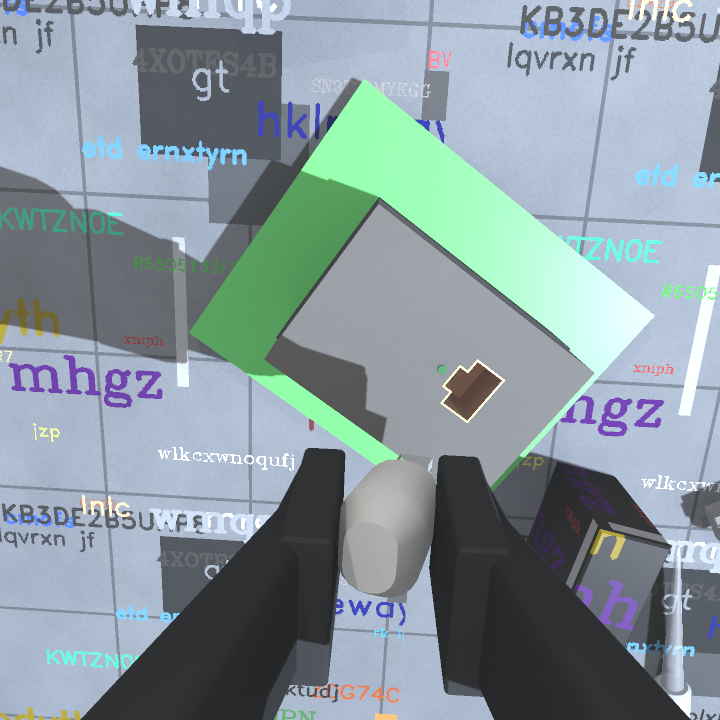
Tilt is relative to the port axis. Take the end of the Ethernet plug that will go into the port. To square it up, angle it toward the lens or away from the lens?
Toward the lens
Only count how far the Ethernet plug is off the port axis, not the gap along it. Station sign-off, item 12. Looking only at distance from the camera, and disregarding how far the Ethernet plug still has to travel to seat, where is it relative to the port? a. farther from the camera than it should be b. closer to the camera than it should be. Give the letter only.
a
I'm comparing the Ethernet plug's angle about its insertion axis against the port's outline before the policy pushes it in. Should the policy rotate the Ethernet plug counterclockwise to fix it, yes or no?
No.
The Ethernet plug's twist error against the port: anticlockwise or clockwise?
The twist error is anticlockwise.
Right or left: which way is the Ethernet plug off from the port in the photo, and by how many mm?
Left, 16.6 mm
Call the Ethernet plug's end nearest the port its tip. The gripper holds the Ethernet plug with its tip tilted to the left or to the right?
The tip is tilted to the right.
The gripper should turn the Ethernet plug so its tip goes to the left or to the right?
So the tip goes to the left.
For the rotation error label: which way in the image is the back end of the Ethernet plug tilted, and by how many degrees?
Left, 10°
